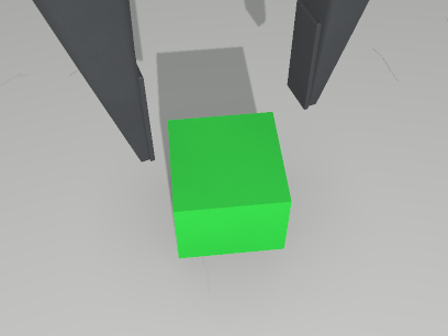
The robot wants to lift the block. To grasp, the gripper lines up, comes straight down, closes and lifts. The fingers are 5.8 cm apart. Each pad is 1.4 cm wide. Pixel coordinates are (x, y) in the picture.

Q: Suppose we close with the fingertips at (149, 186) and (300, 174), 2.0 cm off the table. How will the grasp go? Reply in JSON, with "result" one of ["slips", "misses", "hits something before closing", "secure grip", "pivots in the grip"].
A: {"result": "secure grip"}
